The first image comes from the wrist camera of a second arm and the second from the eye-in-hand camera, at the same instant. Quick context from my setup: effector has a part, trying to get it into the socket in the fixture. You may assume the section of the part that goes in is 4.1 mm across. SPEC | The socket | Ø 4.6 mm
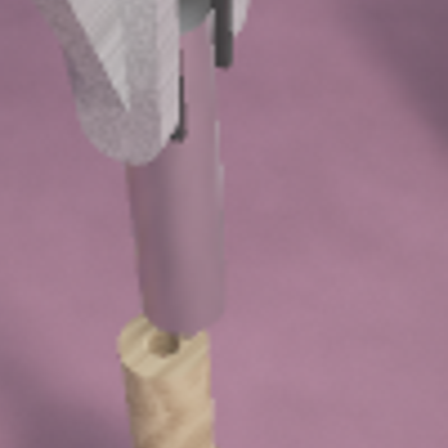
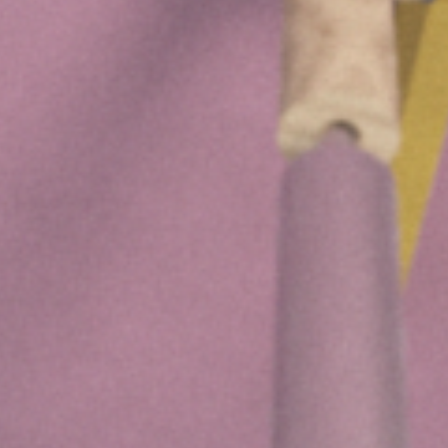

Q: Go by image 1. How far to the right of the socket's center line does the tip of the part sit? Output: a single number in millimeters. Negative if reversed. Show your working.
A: Tip at [186, 332], socket at [163, 343]
Gap along the axis ≈ 4.0 mm
Pushed straight in, it lands at [187, 350]
Its miss has a component of 23.8 px right
Scale that way ≈ 7.16 px/mm
Offset = 23.8 / 7.16 = 3.3 mm
=> 3.3
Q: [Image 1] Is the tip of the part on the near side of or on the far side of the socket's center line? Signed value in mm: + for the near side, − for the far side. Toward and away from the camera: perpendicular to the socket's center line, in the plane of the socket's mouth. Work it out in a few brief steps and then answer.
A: Image 1: tip at [186, 332], socket at [163, 343]
Image 2: tip at [336, 138], socket at [338, 137]
Let g be the gap along the axis, d the offset away from image 1's camera, and s the offset to the right in image 1
s ≈ 3.3 mm
In image 1 it looks 1.2 mm out along the axis: 0.62 g + 0.79 d - 0.01 s = 1.2
In image 2 it looks -0.2 mm across the axis (right is positive): -0.88 d - 0.48 s = -0.2
Solving: g = 4.0 mm, d = -1.6 mm
=> 1.6
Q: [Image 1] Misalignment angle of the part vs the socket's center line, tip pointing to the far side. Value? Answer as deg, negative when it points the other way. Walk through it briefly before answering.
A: Tip at [186, 332]
30 mm back along its center line: [173, 174]
If it were straight, that would be at [173, 174]
The difference has a component of 0.0 px to the far side
At about 5.87 px/mm, that's 0.0 / 5.87 = 0.0 mm
Its back end leans asin(0.0 / 30) = 0° that way
=> 0
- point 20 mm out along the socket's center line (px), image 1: [153, 246]
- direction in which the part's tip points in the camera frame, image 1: [0.15, 0.64, 0.75]
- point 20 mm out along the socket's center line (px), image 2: [340, 292]
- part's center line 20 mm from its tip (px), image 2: [338, 300]
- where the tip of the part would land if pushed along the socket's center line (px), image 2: [336, 110]
